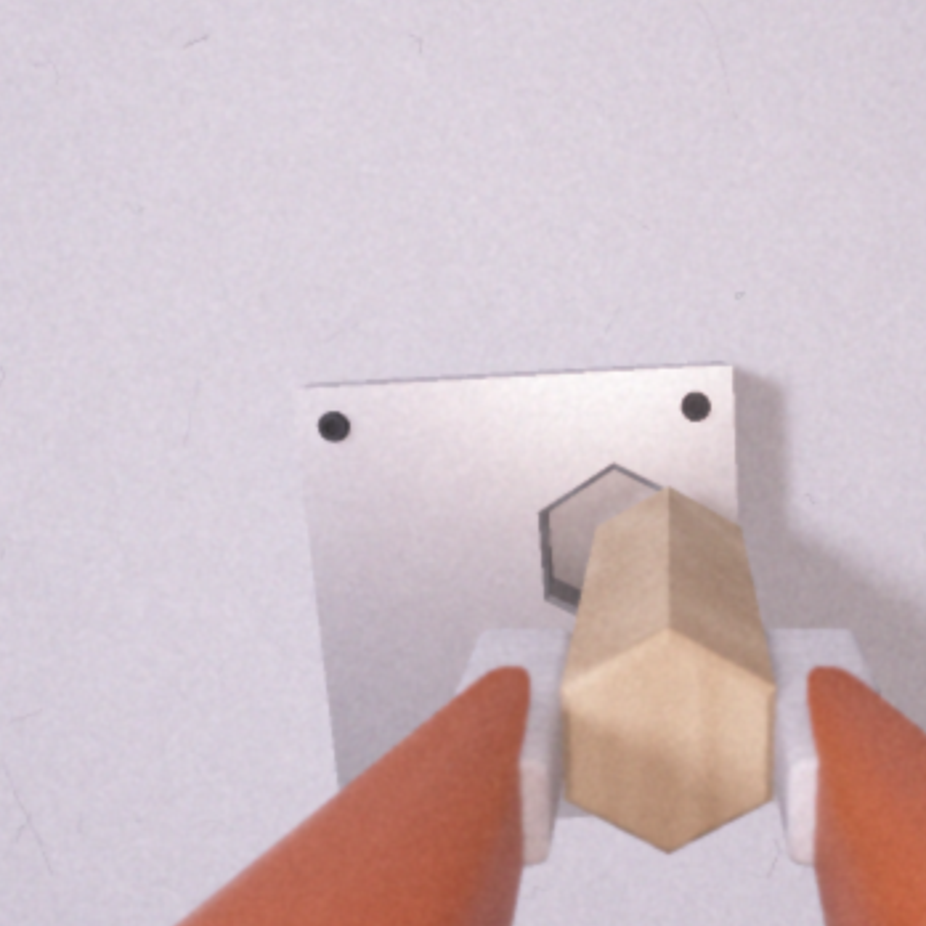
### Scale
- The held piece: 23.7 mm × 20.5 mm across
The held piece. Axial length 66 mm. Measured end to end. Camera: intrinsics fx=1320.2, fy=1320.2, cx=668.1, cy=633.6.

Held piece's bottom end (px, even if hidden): [668, 565]
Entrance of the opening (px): [619, 552]
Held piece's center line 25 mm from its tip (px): [668, 618]
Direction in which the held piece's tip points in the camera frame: [0.00, -0.31, 0.95]
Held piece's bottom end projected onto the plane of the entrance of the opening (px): [666, 557]
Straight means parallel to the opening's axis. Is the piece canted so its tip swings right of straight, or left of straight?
Right
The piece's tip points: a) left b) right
b
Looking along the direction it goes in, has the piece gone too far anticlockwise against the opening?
No
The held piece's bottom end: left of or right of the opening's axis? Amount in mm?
6.9 mm right
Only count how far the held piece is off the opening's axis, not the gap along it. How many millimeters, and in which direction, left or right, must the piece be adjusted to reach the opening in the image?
6.9 mm, left
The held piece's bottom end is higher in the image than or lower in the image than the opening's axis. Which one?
Lower
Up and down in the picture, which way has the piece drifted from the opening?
Down
